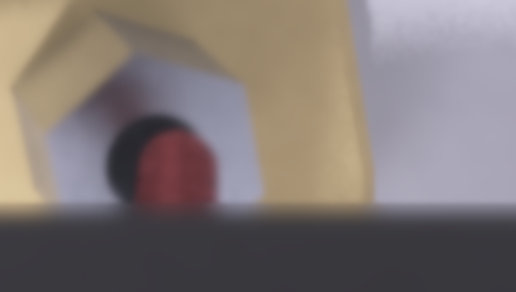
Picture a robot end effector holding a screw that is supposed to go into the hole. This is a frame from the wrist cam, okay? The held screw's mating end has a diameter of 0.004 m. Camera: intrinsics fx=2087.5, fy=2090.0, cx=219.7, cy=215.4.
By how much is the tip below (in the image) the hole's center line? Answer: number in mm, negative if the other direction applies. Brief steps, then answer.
Tip at (179, 168), hole at (156, 165)
Gap along the axis ≈ 4.8 mm
Pushed straight in, it lands at (157, 142)
Its miss has a component of 22.6 px toward the top of the picture
Scale that way ≈ 18.65 px/mm
Offset = 22.6 / 18.65 = 1.2 mm
Final answer: -1.2

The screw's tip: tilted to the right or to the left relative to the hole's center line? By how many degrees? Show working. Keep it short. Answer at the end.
Tip at (179, 168)
10 mm back along its center line: (175, 239)
If it were straight, that would be at (232, 228)
The difference has a component of 54.7 px to the left
At about 21.64 px/mm, that's 54.7 / 21.64 = 2.5 mm
Its tail end leans asin(2.5 / 10) = 14° that way, so its tip points to the right
Final answer: 14 deg right

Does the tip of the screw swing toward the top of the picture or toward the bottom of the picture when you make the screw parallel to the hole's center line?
Down

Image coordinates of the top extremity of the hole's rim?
(156, 113)

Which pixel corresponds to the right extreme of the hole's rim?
(208, 161)

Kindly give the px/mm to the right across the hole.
18.9

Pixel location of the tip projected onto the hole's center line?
(178, 191)
